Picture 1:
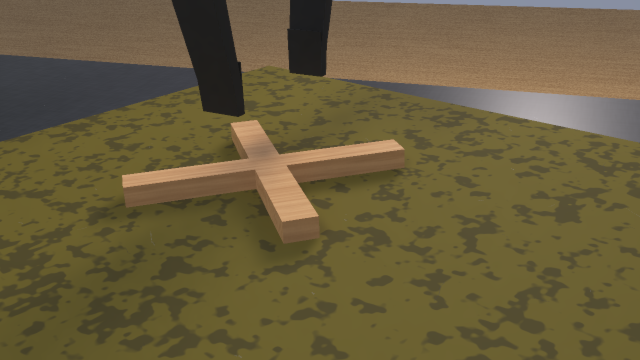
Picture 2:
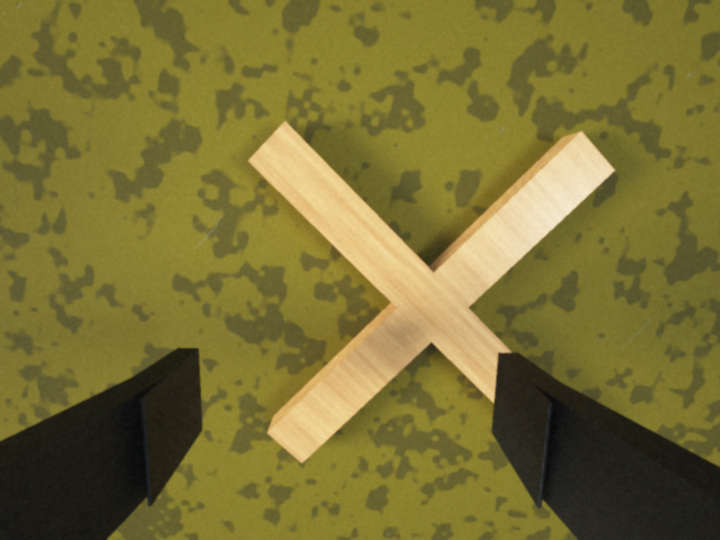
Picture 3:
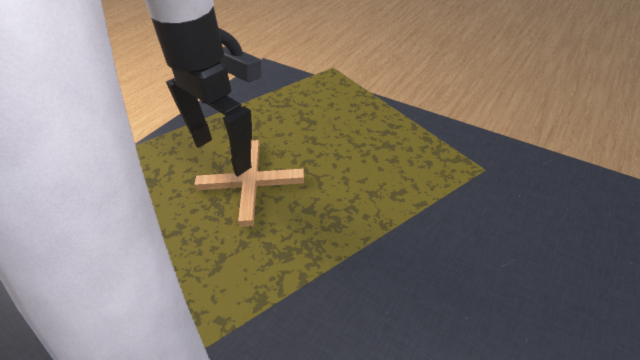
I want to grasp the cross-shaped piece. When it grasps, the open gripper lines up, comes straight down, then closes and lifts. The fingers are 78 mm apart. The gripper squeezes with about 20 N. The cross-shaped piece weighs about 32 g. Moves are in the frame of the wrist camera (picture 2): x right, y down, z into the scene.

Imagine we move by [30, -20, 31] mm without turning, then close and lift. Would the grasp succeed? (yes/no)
yes
